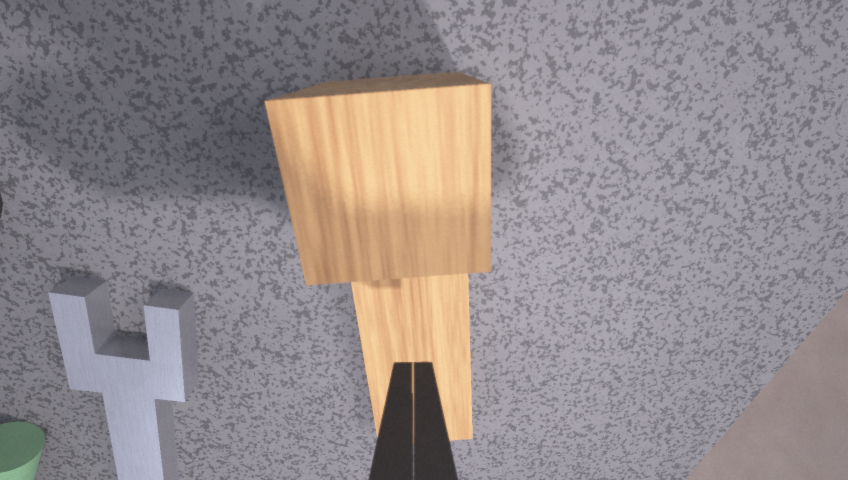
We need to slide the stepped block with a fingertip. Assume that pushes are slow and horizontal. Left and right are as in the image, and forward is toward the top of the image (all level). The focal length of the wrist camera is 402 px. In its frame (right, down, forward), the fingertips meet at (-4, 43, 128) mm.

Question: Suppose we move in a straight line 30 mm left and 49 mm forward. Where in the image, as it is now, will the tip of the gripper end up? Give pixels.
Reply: (297, 236)

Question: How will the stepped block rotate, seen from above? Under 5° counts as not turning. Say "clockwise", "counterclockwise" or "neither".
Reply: clockwise
